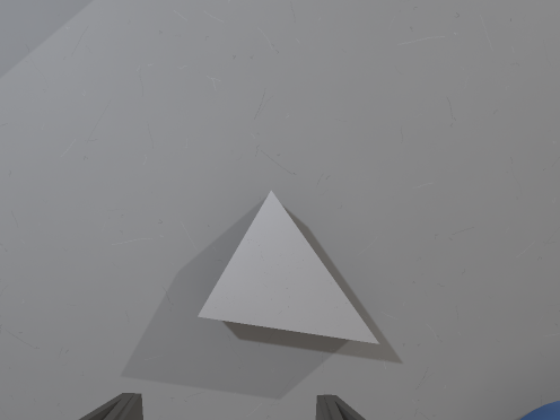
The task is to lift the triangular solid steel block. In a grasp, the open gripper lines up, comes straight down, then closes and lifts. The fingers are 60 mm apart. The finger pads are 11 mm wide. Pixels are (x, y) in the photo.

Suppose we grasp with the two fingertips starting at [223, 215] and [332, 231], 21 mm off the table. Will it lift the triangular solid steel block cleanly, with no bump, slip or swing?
No.
